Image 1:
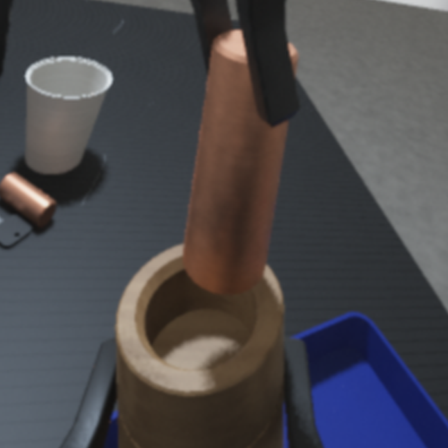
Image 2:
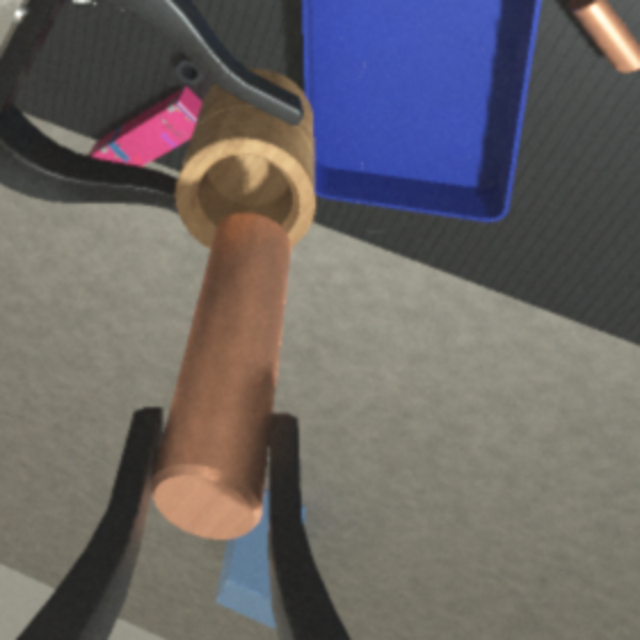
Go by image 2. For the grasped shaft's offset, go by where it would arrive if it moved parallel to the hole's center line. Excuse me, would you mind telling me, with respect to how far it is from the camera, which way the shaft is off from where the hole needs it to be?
Too far from the camera

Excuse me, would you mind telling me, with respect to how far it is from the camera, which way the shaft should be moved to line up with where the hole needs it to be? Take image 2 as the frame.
Nearer the camera

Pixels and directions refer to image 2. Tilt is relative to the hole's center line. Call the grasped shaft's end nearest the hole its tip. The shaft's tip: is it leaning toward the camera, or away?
toward

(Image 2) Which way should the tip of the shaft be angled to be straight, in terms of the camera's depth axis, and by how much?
Away from the camera, 8°

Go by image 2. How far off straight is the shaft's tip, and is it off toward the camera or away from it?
8°, toward the camera

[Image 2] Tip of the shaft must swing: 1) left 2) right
1

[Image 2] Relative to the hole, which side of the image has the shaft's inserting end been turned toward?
Right

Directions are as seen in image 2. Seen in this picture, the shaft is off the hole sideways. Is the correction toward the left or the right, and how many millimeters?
Toward the left, 3.3 mm

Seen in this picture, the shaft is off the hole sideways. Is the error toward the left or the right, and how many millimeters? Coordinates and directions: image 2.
Toward the right, 3.3 mm

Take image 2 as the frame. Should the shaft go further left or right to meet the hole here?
left
